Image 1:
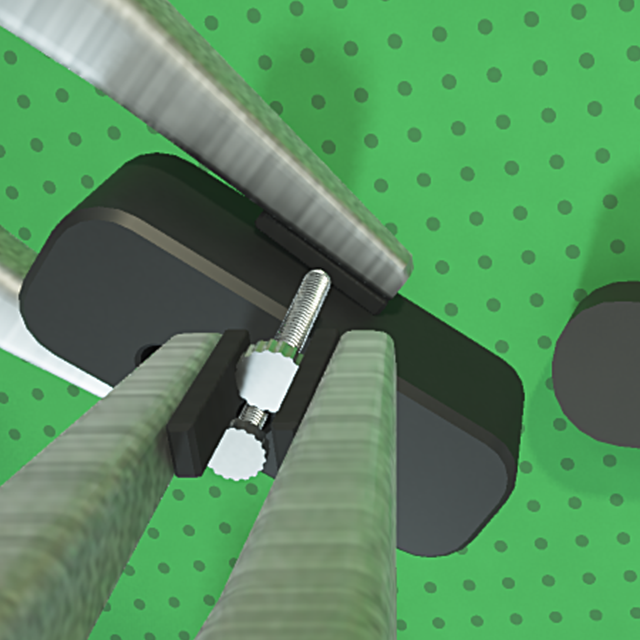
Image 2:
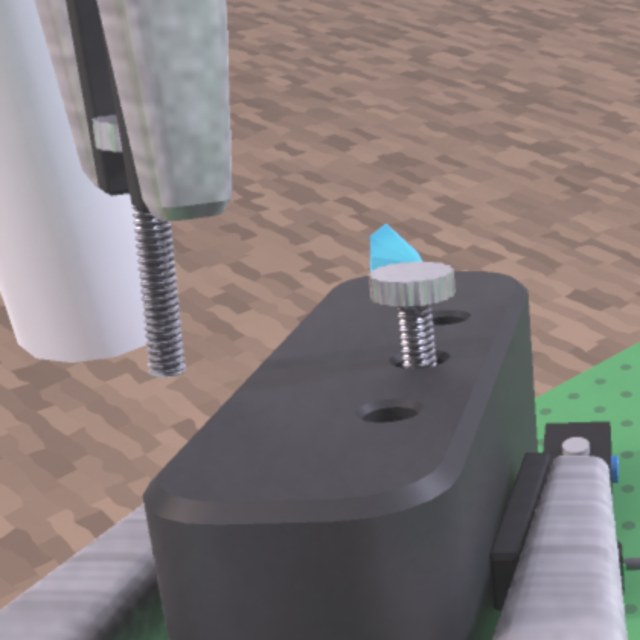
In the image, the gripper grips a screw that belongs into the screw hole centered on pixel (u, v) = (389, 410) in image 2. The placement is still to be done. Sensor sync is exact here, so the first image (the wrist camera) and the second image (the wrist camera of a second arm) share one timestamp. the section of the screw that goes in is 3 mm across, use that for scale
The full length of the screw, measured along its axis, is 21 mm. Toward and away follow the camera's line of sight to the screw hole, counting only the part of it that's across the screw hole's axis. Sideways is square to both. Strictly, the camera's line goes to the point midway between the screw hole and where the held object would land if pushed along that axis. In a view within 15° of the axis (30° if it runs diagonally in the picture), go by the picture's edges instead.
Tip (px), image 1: (318, 280)
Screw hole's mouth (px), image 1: (157, 363)
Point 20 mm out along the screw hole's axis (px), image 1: (91, 456)
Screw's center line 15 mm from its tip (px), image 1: (286, 348)
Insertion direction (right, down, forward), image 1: [-0.01, -0.42, 0.91]
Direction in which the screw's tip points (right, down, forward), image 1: [0.01, -0.47, 0.88]
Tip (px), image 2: (167, 372)
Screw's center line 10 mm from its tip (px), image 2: (156, 258)
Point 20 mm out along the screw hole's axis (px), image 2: (363, 156)
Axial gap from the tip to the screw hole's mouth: 0.2 mm
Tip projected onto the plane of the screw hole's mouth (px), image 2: (167, 375)
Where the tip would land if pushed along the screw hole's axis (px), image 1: (318, 279)
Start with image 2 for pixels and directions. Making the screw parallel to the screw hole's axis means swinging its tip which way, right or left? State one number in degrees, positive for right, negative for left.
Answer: +3
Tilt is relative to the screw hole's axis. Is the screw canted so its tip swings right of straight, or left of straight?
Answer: Left
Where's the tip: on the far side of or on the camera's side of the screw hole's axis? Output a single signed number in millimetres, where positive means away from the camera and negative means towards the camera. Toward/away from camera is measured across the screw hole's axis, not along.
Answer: +15.9
